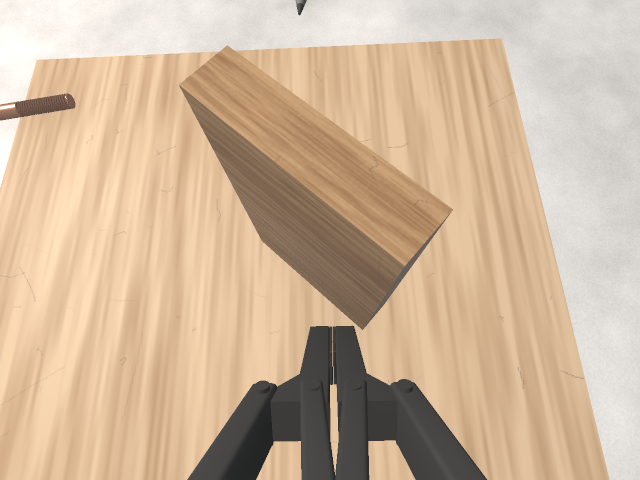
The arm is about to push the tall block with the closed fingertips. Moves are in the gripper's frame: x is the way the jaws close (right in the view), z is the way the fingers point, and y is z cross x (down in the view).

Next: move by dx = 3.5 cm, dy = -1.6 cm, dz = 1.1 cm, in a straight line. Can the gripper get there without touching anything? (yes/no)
no
